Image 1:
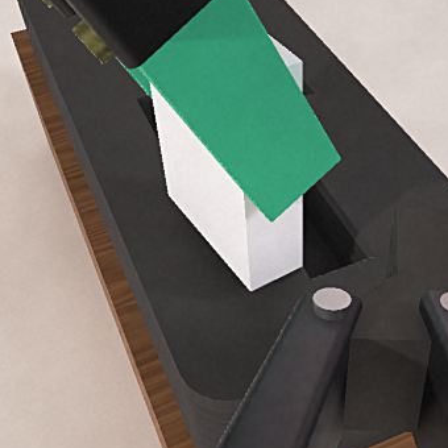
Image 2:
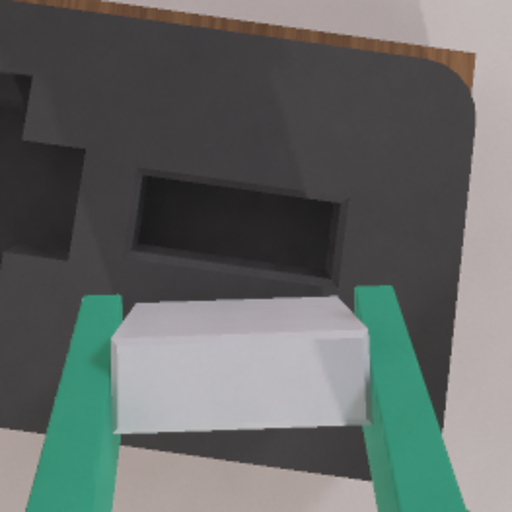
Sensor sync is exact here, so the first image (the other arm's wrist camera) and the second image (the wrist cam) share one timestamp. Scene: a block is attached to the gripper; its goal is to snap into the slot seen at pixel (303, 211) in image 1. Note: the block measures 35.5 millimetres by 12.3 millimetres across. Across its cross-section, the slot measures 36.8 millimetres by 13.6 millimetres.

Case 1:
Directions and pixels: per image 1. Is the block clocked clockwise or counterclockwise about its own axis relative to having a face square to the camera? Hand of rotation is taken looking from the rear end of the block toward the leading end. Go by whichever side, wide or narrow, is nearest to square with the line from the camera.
counterclockwise
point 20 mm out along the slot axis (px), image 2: [236, 236]
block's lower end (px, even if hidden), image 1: [232, 232]
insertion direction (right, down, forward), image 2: [-0.01, 0.16, 0.99]
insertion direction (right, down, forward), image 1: [0.05, 0.67, 0.74]

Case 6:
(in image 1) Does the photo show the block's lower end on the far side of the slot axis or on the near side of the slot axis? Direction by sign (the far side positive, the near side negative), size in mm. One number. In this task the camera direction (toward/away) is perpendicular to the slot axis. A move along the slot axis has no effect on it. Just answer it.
-9
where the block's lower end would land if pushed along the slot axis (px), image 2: [237, 332]
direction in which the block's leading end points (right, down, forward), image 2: [-0.02, 0.19, 0.98]
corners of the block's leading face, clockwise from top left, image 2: [142, 308], [331, 301], [334, 363], [143, 370]

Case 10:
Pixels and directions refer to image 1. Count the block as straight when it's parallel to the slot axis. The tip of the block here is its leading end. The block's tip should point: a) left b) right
b
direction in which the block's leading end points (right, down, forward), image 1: [0.02, 0.68, 0.73]
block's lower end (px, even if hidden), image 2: [237, 335]

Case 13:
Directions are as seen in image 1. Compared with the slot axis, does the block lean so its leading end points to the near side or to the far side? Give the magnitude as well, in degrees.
1° to the near side

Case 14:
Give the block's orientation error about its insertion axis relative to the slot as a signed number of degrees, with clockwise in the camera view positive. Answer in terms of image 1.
-10°

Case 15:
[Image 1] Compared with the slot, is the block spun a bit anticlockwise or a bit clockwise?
anticlockwise
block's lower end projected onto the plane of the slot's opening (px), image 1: [234, 244]
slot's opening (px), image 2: [236, 227]
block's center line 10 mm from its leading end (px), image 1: [229, 196]
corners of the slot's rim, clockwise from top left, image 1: [246, 173], [297, 157], [368, 254], [310, 274]
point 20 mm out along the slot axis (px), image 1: [300, 140]
